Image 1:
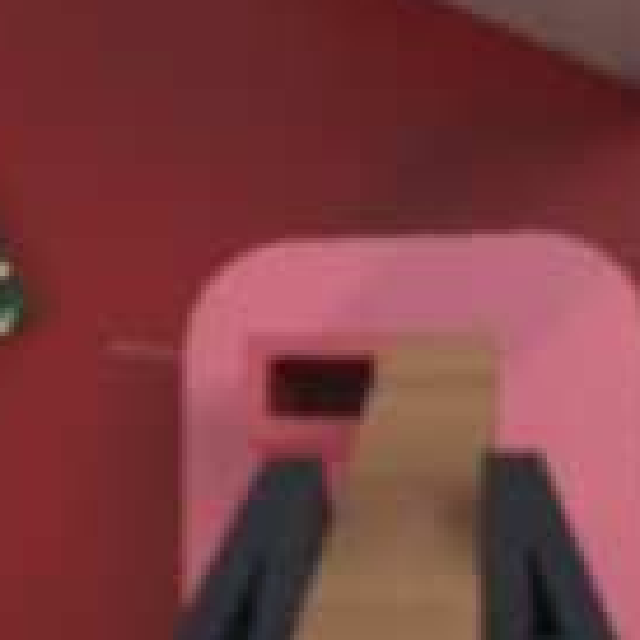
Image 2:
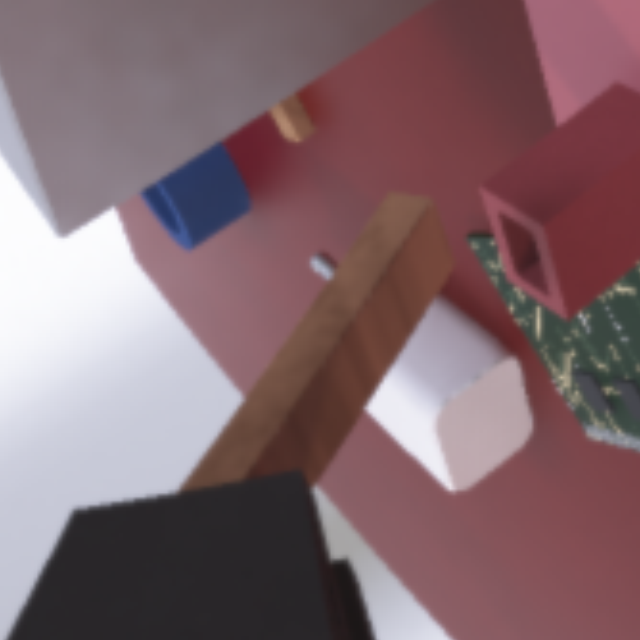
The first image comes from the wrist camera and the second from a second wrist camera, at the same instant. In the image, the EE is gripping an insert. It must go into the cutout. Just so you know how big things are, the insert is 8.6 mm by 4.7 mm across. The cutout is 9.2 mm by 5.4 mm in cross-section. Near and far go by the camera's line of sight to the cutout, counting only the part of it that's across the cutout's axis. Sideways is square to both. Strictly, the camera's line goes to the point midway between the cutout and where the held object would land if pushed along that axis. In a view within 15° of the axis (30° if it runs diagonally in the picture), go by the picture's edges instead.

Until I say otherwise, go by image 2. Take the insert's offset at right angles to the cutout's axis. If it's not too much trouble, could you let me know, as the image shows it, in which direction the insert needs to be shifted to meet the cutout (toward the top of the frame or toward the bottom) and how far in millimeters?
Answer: Toward the bottom of the frame, 7.6 mm
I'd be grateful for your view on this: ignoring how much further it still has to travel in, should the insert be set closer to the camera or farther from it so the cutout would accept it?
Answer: farther
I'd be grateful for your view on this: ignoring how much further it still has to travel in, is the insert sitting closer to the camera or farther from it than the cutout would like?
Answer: closer
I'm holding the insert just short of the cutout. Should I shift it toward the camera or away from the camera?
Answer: I should shift it away from the camera.
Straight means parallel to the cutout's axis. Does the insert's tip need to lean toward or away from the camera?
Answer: It needs to lean toward the camera.
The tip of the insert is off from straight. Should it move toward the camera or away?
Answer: toward
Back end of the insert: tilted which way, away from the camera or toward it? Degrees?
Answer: Toward the camera, 18°
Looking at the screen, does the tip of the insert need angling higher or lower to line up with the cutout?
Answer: Lower
